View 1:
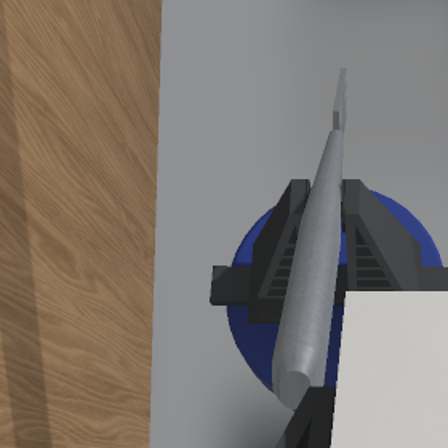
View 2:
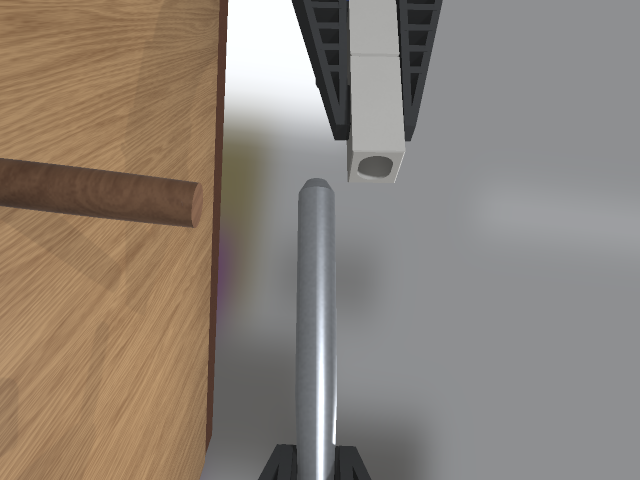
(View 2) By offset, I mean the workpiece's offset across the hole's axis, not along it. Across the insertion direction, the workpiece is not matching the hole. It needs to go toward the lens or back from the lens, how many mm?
Back from the lens, 26.1 mm.
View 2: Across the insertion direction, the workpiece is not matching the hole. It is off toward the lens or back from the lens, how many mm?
Toward the lens, 26.1 mm.
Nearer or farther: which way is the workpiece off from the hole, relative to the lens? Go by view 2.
Nearer
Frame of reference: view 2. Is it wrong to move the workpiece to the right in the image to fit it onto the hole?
No
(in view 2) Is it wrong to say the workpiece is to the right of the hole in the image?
Yes
